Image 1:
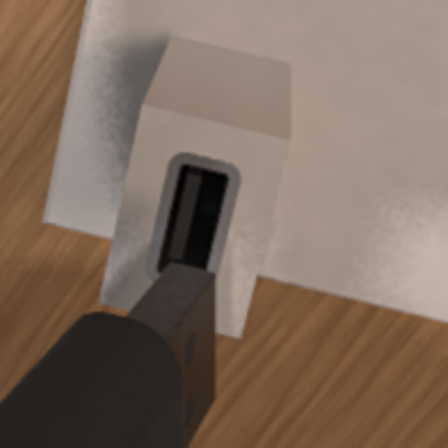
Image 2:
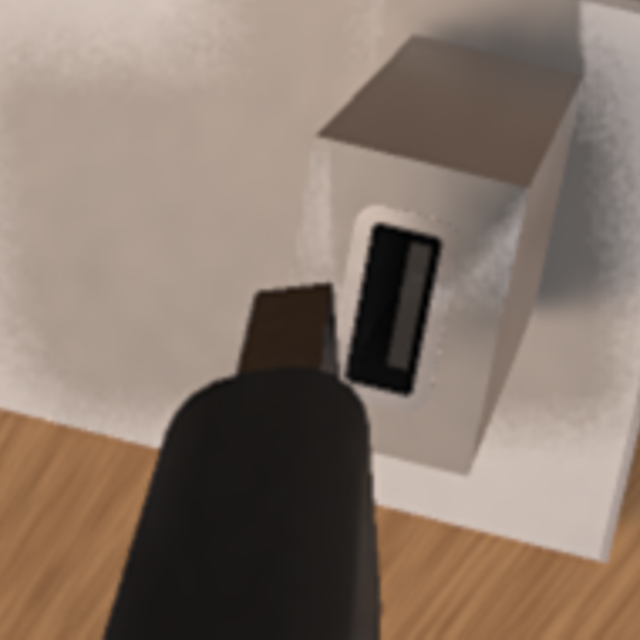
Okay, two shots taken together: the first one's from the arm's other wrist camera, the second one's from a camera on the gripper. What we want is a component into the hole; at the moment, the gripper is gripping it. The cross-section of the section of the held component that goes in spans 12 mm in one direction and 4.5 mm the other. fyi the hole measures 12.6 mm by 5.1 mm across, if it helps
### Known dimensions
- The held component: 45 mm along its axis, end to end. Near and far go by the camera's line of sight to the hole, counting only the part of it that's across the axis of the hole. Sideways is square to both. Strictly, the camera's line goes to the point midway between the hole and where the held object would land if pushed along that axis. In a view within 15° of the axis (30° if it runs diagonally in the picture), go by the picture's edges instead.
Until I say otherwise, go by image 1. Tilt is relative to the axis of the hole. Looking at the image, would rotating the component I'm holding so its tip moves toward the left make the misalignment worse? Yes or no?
No
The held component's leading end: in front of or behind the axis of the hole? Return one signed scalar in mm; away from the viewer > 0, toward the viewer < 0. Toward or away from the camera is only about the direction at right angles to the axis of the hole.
2.6
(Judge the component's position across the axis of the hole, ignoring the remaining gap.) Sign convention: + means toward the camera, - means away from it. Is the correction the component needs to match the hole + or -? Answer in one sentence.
The correction is +.
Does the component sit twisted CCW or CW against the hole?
It sits twisted 13° CCW.
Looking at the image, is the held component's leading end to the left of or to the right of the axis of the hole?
right
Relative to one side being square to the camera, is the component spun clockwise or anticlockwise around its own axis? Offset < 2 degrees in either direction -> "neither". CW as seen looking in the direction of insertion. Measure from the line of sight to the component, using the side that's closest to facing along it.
anticlockwise
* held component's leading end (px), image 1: [193, 329]
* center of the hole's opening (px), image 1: [192, 224]
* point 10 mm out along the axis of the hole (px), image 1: [179, 286]
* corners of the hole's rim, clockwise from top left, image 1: [180, 161], [230, 174], [203, 284], [155, 272]
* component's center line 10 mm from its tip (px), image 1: [139, 408]
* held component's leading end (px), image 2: [301, 373]
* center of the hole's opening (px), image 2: [393, 310]
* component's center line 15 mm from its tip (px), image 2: [270, 572]
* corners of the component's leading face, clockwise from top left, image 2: [253, 288], [333, 278], [346, 455], [268, 467]
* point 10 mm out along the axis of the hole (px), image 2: [338, 400]
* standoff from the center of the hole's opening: 11.8 mm
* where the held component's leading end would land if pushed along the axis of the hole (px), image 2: [370, 270]
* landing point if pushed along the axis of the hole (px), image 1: [206, 250]
